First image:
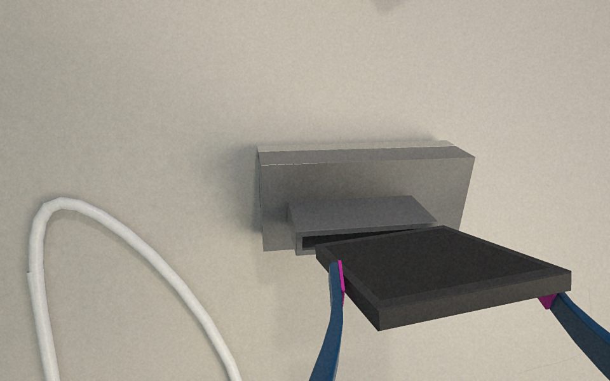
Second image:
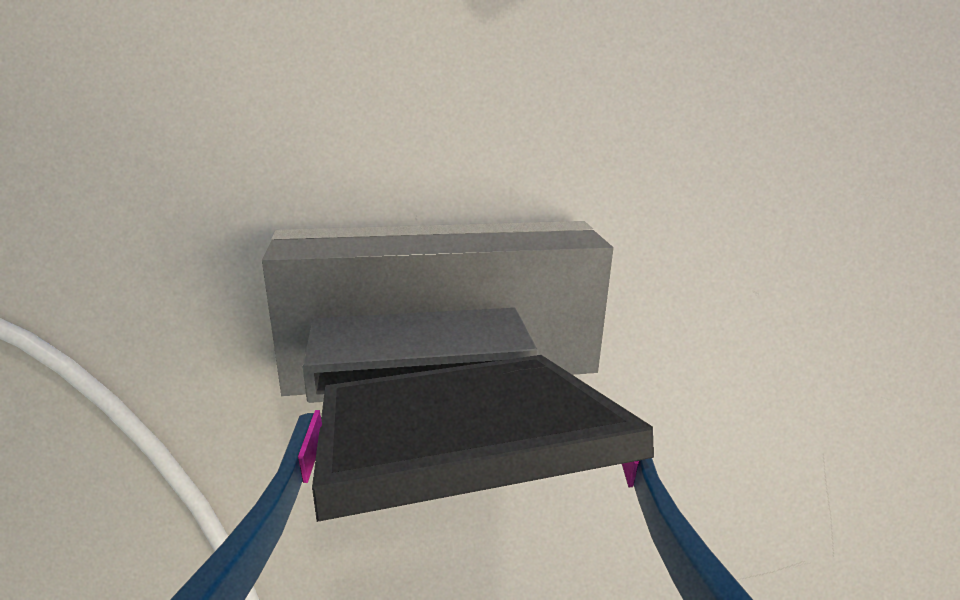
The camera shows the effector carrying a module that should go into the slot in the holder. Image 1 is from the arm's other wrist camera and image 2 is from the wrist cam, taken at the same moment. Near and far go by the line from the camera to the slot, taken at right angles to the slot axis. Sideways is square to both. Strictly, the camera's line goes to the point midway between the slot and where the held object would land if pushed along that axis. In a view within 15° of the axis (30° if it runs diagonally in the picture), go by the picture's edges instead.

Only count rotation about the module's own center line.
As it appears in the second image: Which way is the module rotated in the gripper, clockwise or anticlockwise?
Anticlockwise

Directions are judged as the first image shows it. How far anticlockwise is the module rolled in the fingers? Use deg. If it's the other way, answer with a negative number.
6
